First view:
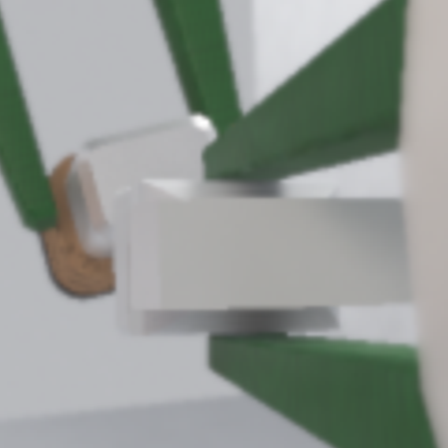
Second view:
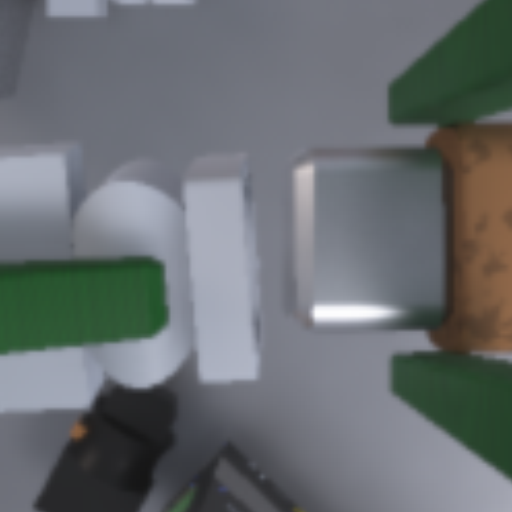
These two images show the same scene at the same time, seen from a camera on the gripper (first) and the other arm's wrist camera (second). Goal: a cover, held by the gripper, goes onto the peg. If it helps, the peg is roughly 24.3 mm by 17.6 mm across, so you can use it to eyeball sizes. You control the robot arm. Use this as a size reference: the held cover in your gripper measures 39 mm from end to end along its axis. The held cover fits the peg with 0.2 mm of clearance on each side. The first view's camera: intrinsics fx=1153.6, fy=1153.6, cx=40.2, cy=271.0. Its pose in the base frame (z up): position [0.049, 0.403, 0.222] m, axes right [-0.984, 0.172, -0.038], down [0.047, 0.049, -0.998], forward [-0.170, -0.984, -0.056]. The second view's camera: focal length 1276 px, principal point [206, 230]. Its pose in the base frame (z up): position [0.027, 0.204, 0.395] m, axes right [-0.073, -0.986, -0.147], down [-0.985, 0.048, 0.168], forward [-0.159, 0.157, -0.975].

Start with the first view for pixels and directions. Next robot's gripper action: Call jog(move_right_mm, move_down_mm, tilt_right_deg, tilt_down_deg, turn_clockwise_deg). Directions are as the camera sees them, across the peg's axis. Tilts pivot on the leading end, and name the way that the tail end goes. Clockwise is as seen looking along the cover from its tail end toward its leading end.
jog(-6.9, -14.7, -5, -9, -13)
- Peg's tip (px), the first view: [156, 174]
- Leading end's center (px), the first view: [204, 260]
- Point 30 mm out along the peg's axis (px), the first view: [195, 120]
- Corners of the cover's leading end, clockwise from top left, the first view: [112, 189], [290, 188], [293, 329], [115, 334]
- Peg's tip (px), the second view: [288, 239]
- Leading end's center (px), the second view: [252, 261]
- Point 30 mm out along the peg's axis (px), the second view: [63, 240]
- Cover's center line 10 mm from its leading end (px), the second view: [185, 266]
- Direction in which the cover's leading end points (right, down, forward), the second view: [0.99, -0.06, -0.09]
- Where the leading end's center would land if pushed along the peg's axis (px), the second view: [274, 261]
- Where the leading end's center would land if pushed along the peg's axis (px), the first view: [200, 263]
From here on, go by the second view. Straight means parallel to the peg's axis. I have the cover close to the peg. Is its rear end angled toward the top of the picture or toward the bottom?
Bottom
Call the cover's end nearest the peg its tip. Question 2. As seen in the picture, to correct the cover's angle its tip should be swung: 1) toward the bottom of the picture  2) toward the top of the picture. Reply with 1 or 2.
1
